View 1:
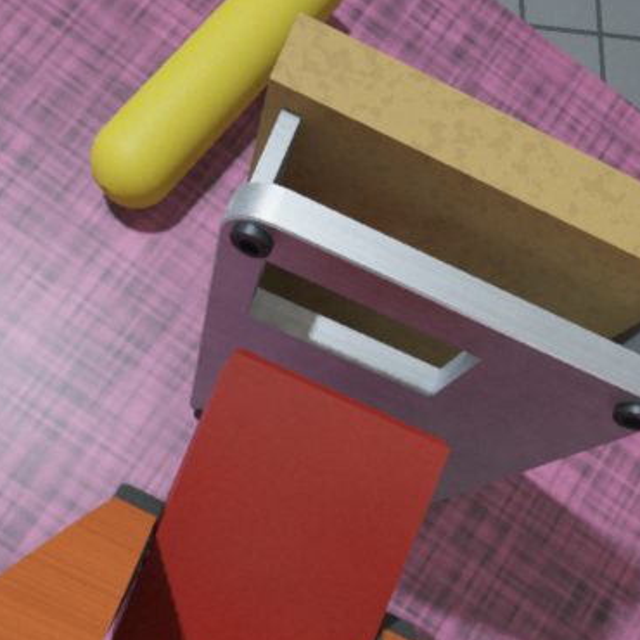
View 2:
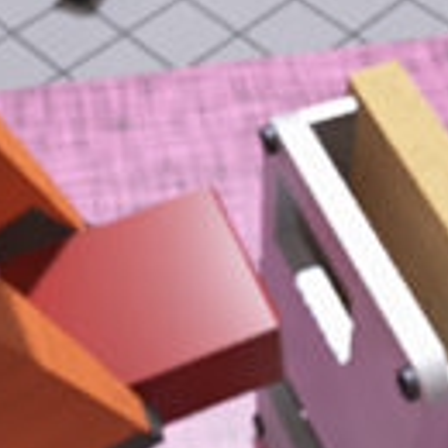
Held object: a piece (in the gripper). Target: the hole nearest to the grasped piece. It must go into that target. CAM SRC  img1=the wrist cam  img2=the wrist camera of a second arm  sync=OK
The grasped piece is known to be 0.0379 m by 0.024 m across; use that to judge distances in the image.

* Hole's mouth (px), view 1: (355, 335)
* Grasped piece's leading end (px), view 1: (329, 403)
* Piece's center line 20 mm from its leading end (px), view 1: (285, 510)
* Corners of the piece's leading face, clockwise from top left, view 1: (242, 348), (443, 440), (400, 447), (227, 369)
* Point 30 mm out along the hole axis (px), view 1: (294, 490)
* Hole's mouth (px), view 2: (309, 266)
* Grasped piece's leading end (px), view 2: (250, 279)
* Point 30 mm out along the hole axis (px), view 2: (180, 307)
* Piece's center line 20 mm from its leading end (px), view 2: (163, 313)
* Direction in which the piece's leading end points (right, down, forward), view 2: [0.93, -0.35, 0.12]
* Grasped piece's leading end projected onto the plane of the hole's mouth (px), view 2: (310, 261)
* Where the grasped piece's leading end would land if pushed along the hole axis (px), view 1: (358, 331)

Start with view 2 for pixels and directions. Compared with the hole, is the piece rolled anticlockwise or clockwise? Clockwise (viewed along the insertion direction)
Clockwise

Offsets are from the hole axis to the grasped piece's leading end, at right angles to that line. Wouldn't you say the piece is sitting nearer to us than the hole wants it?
Yes

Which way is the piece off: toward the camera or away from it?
Toward the camera, 1.6 mm.

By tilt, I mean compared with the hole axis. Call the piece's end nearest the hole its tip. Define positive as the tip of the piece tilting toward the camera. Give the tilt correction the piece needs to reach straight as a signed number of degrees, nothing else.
-5

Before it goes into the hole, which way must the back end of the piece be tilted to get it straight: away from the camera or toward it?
The back end must be tilted 5° toward the camera.

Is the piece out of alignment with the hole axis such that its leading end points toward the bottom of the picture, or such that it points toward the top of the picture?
Up

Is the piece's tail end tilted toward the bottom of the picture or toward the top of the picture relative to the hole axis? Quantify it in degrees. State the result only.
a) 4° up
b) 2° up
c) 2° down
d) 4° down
d
